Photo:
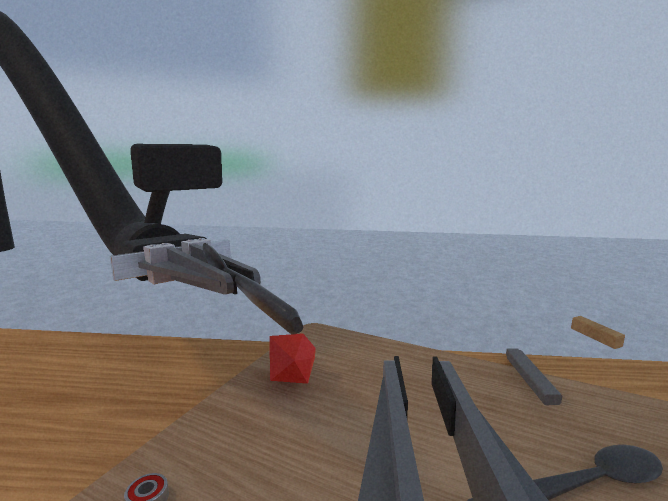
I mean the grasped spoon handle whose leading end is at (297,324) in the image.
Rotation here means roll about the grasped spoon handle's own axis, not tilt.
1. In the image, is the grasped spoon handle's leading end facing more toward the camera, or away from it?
Toward
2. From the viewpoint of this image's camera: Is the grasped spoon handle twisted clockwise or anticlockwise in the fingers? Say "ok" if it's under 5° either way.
Anticlockwise
